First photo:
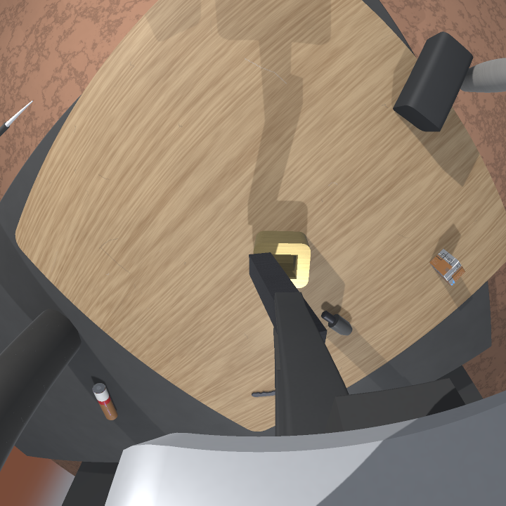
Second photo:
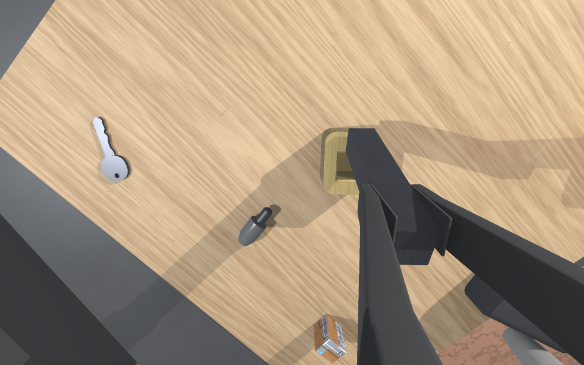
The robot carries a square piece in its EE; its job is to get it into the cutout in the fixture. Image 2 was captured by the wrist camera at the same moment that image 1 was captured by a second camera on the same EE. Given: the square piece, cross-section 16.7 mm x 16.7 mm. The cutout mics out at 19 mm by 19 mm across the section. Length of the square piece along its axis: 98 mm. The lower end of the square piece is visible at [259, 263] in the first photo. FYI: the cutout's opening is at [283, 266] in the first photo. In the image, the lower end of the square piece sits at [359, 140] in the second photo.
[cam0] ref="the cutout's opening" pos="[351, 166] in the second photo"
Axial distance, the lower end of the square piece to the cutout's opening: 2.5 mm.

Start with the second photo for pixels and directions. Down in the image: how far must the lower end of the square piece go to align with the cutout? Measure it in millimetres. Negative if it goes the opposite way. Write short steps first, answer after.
Leading end at [359, 140], cutout at [351, 166]
Gap along the axis ≈ 2.5 mm
Pushed straight in, it lands at [358, 139]
Its miss has a component of 27.1 px up in the image
Scale that way ≈ 1.47 px/mm
Offset = 27.1 / 1.47 = 18.4 mm
=> 18.4
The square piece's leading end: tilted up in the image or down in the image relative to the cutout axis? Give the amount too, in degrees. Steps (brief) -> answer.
Leading end at [359, 140]
50 mm back along its center line: [378, 179]
If it were straight, that would be at [381, 153]
The difference has a component of 27.5 px down in the image
At about 1.97 px/mm, that's 27.5 / 1.97 = 14.0 mm
Its tail end leans asin(14.0 / 50) = 16° that way, so its leading end points up in the image
=> 16 degrees up
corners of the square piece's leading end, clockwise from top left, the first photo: [248, 254], [270, 252], [270, 272], [249, 274]
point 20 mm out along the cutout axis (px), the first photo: [284, 279]
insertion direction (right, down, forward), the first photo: [0.07, -0.39, 0.92]
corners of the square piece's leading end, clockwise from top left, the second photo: [348, 128], [374, 128], [370, 151], [345, 151]
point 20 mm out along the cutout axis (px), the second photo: [357, 173]
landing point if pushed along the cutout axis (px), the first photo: [259, 262]
